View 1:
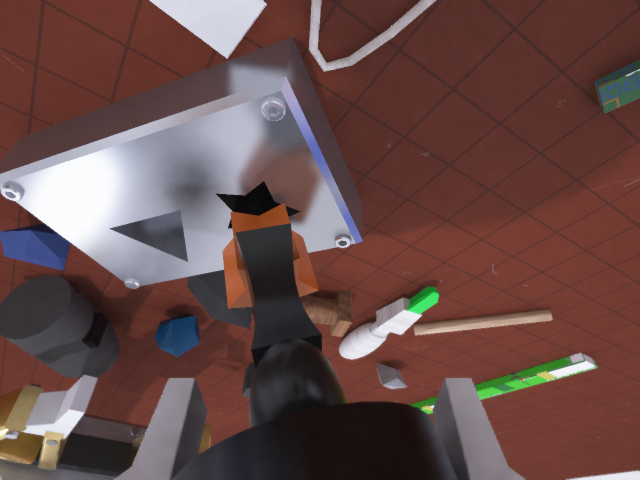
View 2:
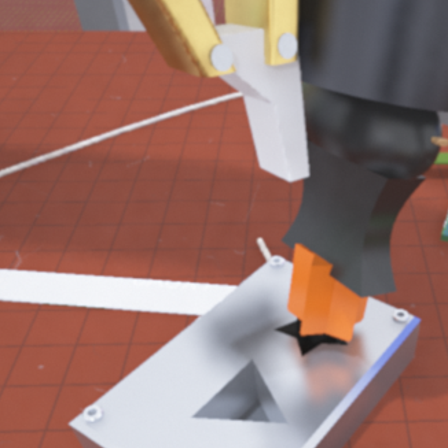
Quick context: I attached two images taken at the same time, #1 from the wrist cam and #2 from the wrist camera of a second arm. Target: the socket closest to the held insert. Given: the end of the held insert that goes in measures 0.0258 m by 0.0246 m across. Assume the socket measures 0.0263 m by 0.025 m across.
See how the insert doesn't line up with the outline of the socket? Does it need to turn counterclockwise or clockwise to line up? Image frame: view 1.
counterclockwise

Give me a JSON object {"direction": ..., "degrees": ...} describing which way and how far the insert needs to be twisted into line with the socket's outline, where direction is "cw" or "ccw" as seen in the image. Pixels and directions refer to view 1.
{"direction": "ccw", "degrees": 21}

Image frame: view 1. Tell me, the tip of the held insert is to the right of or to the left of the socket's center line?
Right

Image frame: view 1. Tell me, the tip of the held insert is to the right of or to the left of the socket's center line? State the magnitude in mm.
2 mm right

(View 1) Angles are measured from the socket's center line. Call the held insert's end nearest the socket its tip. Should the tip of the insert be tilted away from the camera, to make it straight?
No

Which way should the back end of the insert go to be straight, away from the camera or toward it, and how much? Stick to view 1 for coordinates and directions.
Away from the camera, 10 degrees.

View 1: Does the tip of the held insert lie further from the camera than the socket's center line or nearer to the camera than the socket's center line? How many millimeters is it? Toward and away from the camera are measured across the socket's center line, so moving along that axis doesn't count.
4 mm further

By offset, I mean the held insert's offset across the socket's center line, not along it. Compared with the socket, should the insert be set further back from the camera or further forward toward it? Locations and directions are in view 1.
Further forward
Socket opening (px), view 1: (257, 211)
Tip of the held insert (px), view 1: (261, 232)
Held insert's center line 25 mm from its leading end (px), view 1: (274, 295)
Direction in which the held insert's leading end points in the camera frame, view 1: [-0.23, -0.69, 0.69]
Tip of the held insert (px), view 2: (325, 322)
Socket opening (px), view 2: (314, 328)
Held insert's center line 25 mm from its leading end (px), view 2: (338, 249)
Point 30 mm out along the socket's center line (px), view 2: (313, 254)
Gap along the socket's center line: 5 mm
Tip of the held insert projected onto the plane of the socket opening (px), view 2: (325, 333)
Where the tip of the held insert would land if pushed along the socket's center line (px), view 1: (263, 220)

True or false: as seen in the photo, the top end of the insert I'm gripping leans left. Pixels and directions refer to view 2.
False
